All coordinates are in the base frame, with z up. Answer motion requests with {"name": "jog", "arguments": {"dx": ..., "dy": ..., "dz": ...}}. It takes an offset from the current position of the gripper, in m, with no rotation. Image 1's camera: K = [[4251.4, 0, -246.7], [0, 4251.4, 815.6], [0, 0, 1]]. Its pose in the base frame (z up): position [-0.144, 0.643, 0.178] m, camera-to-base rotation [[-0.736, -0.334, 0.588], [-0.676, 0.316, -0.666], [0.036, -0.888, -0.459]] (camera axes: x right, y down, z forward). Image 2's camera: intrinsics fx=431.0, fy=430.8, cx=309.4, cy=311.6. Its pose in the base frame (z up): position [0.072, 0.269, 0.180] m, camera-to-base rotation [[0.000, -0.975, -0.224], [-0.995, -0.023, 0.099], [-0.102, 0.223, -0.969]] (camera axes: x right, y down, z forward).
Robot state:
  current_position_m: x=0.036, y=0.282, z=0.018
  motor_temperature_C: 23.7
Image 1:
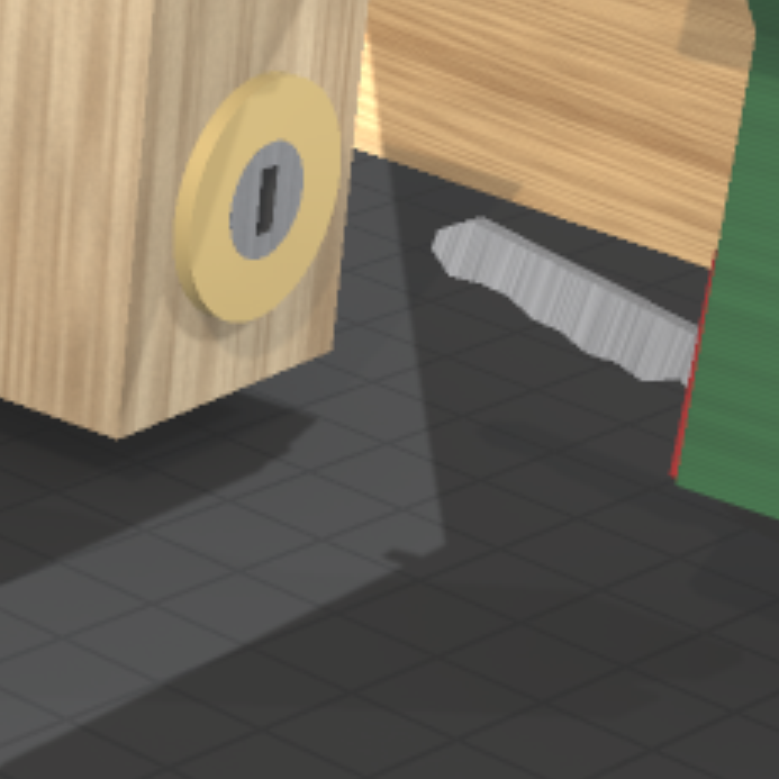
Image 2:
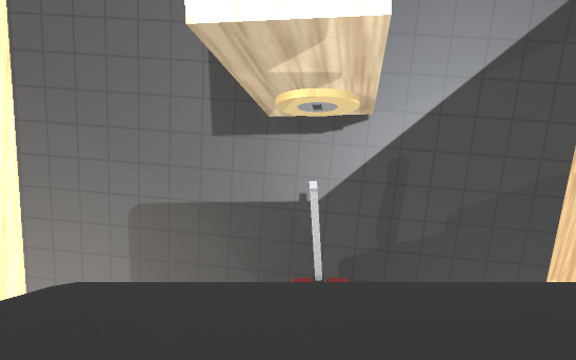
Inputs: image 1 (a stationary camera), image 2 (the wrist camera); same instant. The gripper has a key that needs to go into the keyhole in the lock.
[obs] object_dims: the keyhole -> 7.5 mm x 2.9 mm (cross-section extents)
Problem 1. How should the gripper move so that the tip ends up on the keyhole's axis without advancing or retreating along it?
{"name": "jog", "arguments": {"dx": 0.000, "dy": -0.001, "dz": -0.002}}
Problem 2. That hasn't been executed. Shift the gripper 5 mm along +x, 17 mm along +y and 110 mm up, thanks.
{"name": "jog", "arguments": {"dx": 0.005, "dy": 0.017, "dz": 0.110}}
